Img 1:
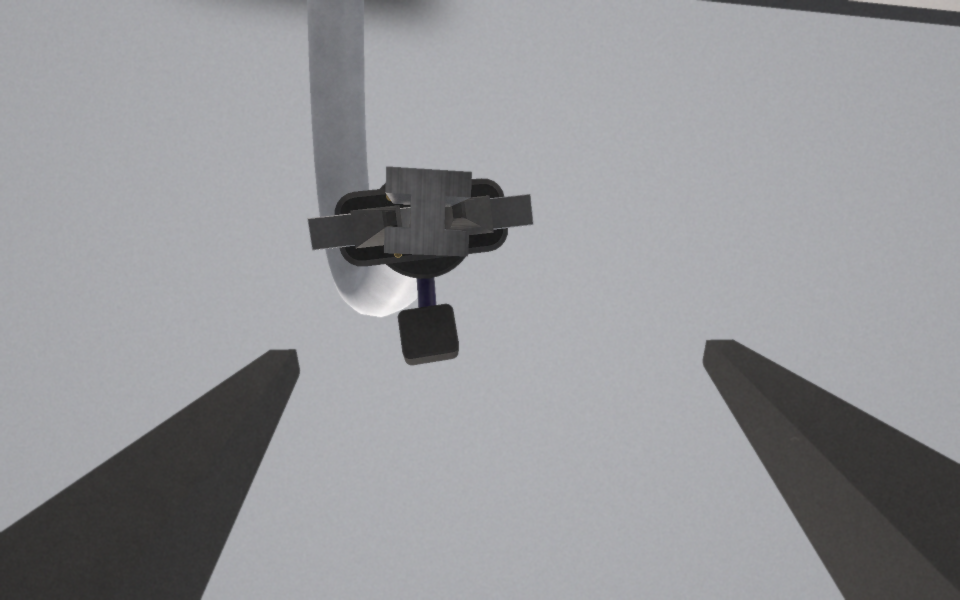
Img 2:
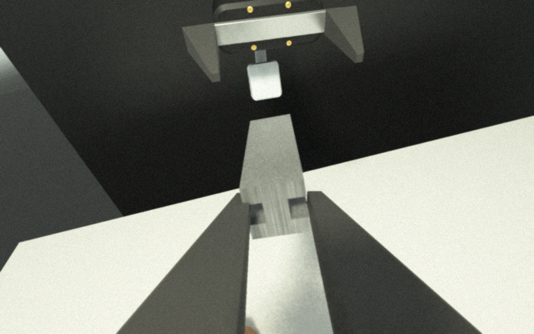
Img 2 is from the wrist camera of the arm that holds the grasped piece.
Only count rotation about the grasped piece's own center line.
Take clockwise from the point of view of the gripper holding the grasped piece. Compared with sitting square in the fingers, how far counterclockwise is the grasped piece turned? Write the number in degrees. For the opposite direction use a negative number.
+9
